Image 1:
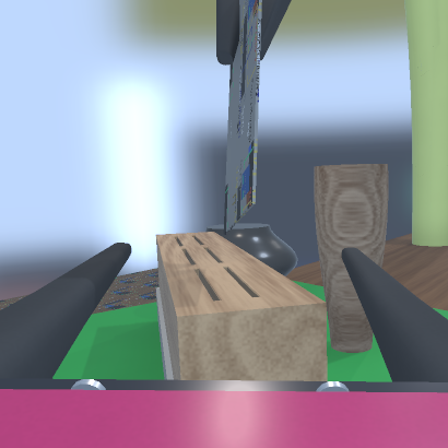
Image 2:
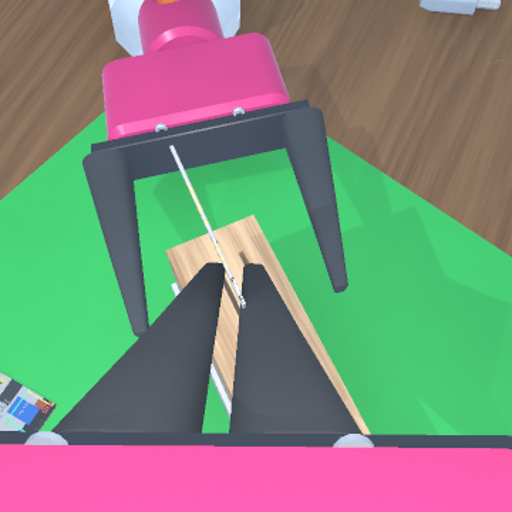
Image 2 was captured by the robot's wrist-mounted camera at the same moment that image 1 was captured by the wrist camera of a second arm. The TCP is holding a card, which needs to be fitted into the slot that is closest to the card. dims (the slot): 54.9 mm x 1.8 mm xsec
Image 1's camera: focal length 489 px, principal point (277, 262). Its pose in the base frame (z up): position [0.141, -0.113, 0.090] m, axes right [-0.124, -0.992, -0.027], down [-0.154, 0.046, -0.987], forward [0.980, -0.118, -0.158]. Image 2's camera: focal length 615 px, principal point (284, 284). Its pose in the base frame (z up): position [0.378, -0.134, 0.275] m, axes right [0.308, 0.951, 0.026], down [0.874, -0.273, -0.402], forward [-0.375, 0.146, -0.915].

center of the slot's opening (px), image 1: (238, 279)
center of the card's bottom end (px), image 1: (236, 222)
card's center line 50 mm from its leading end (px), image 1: (242, 75)
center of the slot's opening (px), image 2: (244, 322)
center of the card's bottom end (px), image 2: (241, 303)
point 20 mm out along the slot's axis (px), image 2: (242, 302)
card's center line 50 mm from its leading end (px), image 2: (233, 283)
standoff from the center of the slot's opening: 1.88 cm
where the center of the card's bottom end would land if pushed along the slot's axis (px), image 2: (243, 322)
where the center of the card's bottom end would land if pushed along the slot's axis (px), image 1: (239, 279)
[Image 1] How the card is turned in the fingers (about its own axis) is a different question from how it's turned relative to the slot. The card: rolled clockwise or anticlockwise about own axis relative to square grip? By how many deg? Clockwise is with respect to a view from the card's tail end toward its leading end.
anticlockwise, 25.7 deg
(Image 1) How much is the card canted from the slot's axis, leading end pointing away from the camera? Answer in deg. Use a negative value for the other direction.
-15.2
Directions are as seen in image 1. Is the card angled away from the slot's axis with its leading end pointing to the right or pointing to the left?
left
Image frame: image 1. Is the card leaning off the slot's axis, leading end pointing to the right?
no
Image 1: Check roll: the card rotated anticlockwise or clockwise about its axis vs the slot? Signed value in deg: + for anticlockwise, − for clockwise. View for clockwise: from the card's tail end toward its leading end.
-0.7
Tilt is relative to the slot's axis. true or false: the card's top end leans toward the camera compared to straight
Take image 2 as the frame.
true
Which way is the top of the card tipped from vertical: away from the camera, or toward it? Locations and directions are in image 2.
toward
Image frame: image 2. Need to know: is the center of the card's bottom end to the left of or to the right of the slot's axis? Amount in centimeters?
left, 0.03 cm
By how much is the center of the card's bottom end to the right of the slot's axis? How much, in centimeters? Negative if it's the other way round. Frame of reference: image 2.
-0.03
